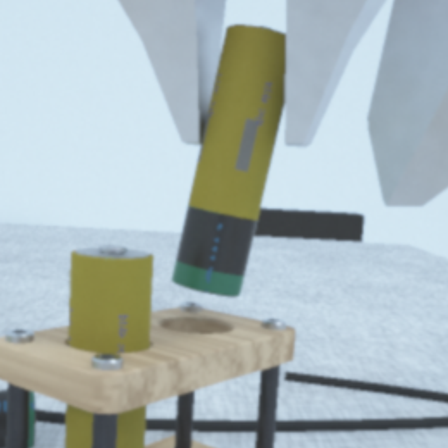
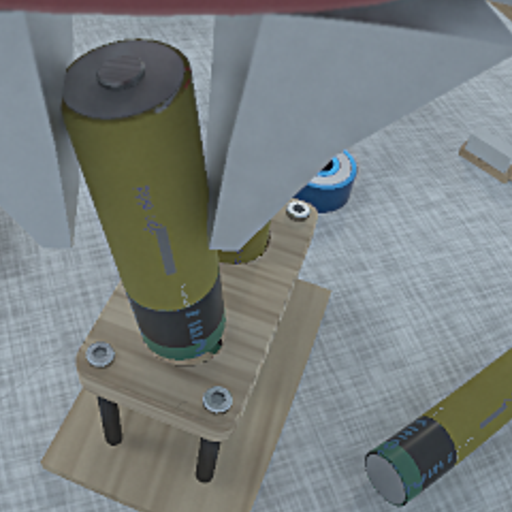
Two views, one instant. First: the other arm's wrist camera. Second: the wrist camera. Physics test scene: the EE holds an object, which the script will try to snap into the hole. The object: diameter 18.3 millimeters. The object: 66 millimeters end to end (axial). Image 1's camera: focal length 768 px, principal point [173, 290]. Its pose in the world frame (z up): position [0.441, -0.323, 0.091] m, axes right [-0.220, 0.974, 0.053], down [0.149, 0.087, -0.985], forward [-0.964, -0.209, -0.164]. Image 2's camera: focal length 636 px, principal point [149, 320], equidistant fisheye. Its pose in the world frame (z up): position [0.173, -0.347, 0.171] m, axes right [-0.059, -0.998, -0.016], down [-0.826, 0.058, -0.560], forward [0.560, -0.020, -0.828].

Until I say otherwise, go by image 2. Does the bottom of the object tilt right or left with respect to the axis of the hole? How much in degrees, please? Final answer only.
8° right

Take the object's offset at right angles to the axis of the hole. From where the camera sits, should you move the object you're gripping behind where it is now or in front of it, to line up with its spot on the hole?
Behind

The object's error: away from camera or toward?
Toward the camera.

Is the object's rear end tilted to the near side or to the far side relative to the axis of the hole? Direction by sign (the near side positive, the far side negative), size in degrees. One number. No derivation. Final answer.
4

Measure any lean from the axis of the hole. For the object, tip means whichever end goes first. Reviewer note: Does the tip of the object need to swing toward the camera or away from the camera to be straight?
The tip needs to swing 4° toward the camera.

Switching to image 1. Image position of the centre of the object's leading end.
[205, 288]

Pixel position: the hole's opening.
[196, 325]

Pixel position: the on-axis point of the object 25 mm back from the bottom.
[226, 193]

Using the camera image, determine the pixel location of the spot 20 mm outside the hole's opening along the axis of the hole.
[200, 247]

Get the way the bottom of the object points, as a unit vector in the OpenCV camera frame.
[-0.21, 0.97, 0.14]

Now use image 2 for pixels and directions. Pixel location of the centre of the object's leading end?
[182, 322]

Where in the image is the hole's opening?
[184, 328]

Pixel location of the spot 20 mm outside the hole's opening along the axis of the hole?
[187, 273]

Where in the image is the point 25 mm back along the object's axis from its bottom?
[165, 253]

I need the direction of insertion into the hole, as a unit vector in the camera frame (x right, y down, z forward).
[0.02, 0.56, 0.83]

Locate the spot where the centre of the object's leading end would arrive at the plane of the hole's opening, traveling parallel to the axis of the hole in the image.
[181, 344]

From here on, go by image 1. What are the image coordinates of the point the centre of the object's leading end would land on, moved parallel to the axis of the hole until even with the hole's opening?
[203, 322]
